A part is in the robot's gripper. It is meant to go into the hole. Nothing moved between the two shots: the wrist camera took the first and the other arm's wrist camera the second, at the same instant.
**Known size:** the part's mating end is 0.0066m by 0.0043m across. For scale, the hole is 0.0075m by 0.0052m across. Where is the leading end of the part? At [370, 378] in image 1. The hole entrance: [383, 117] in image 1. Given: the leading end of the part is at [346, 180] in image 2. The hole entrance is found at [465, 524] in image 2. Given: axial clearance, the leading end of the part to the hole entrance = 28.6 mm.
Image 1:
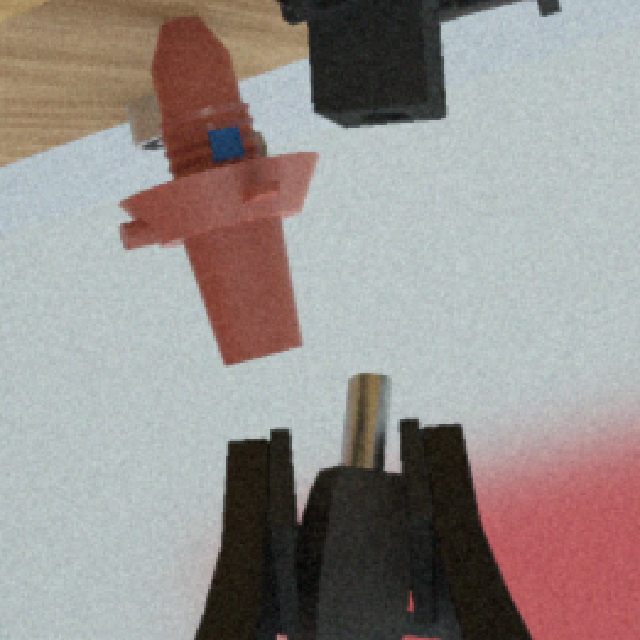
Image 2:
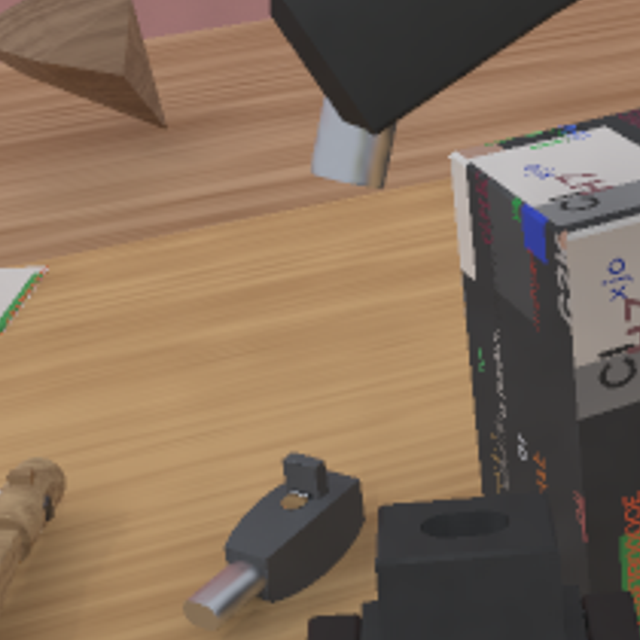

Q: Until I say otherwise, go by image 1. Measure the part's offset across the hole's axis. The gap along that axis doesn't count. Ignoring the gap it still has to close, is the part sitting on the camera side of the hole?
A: No
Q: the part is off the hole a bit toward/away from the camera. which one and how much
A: away, 8.4 mm
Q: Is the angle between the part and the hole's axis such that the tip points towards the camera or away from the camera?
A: away
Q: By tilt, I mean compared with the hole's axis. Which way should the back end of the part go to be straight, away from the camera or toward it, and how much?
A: Away from the camera, 14.1 degrees.
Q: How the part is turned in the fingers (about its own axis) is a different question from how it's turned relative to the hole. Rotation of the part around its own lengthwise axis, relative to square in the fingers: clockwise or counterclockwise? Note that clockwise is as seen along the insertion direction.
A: clockwise
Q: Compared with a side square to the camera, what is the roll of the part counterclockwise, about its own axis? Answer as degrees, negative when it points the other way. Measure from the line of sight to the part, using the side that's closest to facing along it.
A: -19.7
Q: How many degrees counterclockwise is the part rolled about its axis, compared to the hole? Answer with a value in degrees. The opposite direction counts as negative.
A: -31.7
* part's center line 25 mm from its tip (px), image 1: [346, 611]
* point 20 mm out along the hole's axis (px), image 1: [396, 300]
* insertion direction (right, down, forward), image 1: [-0.07, -0.99, 0.12]
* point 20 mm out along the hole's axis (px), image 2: [448, 290]
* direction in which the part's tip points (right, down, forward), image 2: [-0.20, 0.98, 0.07]
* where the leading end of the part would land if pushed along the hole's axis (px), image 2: [373, 509]
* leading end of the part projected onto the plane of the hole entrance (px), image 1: [354, 128]
